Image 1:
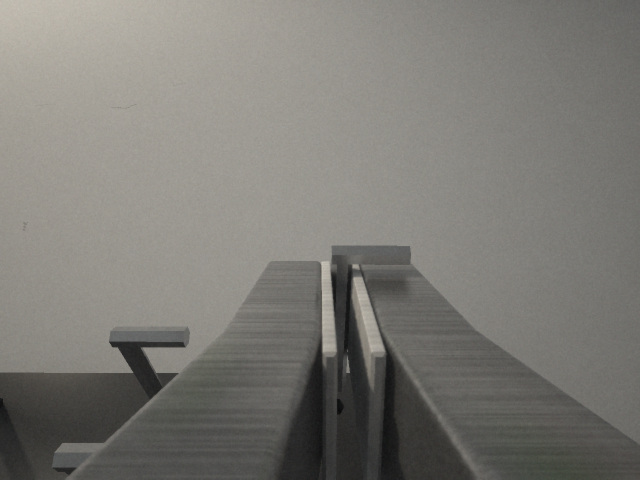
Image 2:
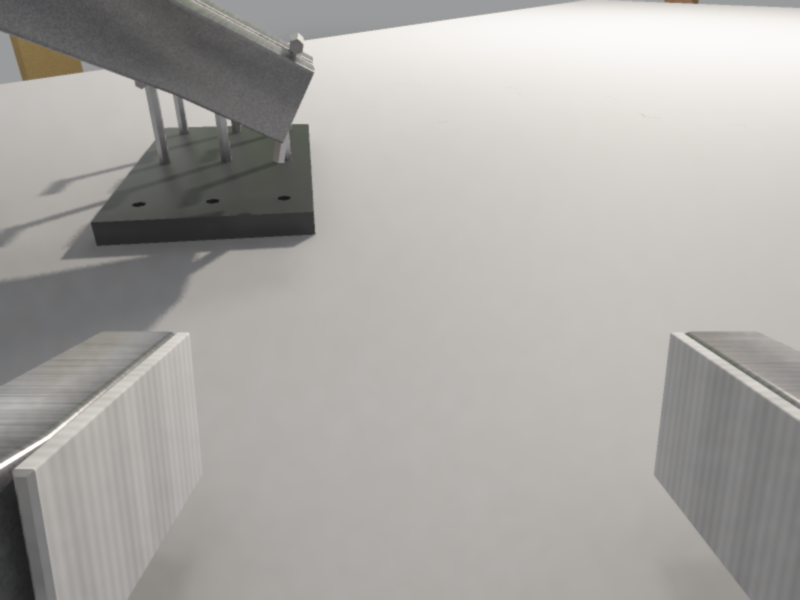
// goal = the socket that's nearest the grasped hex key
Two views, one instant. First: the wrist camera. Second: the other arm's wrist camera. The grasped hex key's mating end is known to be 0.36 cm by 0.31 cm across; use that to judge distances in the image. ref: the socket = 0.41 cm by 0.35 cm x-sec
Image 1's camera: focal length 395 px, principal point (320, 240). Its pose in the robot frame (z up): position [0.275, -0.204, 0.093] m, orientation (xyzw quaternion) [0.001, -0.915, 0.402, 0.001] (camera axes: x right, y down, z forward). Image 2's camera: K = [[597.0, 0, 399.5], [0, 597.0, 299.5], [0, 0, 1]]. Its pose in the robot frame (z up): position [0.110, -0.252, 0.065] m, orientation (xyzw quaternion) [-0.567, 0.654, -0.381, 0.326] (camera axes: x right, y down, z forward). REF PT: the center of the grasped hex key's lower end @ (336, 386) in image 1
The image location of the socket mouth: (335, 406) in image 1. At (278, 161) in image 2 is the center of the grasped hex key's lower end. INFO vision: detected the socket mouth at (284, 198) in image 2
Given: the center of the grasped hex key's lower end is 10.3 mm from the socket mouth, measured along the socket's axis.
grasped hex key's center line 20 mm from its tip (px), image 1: (340, 308)
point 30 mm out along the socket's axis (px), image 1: (340, 326)
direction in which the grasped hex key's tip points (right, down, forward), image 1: [-0.01, 0.87, 0.48]
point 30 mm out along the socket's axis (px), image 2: (273, 86)
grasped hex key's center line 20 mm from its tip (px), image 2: (289, 86)
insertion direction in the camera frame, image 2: [-0.01, 0.87, 0.50]
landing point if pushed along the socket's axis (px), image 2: (281, 198)
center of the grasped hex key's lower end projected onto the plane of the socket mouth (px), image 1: (335, 409)
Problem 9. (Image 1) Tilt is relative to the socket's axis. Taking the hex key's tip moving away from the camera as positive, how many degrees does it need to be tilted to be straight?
14°
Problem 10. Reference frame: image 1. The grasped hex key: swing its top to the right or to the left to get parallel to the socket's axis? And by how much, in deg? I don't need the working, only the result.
1° right
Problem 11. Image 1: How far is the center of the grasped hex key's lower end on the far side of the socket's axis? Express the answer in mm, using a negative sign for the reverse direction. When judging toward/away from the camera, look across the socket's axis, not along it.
-0.7
